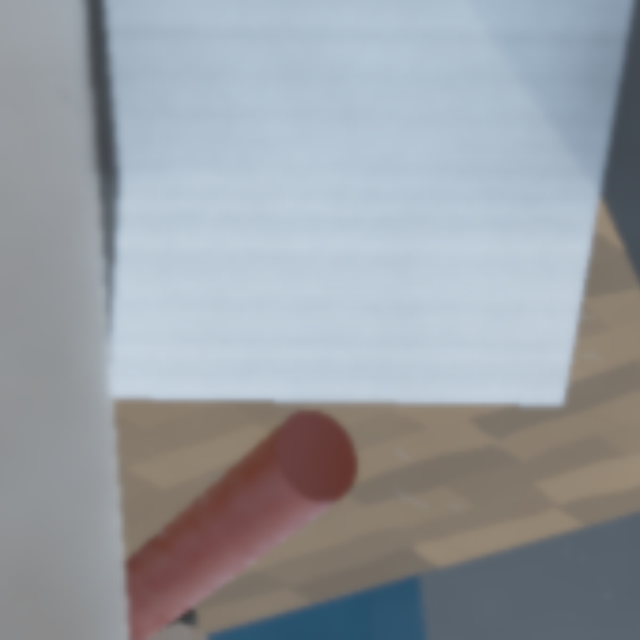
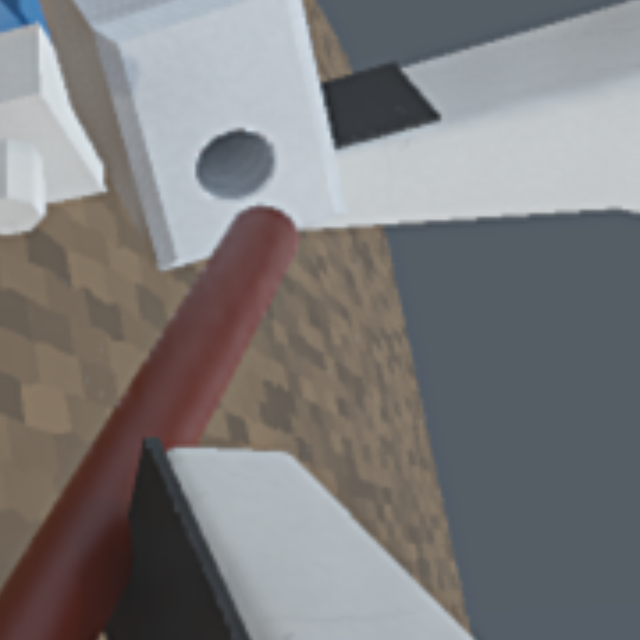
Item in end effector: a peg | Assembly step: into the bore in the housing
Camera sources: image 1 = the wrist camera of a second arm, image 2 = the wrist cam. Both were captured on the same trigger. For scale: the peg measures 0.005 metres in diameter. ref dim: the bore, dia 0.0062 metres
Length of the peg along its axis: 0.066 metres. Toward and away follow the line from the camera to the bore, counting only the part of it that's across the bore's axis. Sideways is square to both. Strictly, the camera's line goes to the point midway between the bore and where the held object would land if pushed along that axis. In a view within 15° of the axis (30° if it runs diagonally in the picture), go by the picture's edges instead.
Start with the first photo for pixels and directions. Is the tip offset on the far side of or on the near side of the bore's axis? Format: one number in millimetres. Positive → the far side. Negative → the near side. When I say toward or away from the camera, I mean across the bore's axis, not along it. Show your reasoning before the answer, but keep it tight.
The first photo: tip at (316, 455), bore at (356, 301)
The second photo: tip at (263, 236), bore at (235, 166)
Let g be the gap along the axis, d the offset away from the first photo's camera, and s the offset to the right in the first photo
s ≈ -1.2 mm
In the first photo it looks 8.6 mm out along the axis: 0.75 g - 0.67 d - 0.01 s = 8.6
In the second photo it looks -1.3 mm across the axis (right is positive): -1.0 d - 0.06 s = -1.3
Solving: g = 12.7 mm, d = 1.4 mm
=> 1.4

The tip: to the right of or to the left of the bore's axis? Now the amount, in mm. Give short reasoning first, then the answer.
Tip at (316, 455), bore at (356, 301)
Gap along the axis ≈ 12.8 mm
Pushed straight in, it lands at (335, 278)
Its miss has a component of 22.9 px left
Scale that way ≈ 19.09 px/mm
Offset = 22.9 / 19.09 = 1.2 mm
=> 1.2 mm left

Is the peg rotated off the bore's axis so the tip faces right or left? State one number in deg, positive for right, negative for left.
18

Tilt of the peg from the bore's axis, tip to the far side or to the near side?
Near side
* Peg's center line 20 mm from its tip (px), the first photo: (210, 541)
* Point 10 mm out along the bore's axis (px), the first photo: (340, 443)
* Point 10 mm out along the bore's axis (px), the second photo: (276, 221)
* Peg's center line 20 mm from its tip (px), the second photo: (198, 351)
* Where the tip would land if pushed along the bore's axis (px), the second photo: (212, 164)
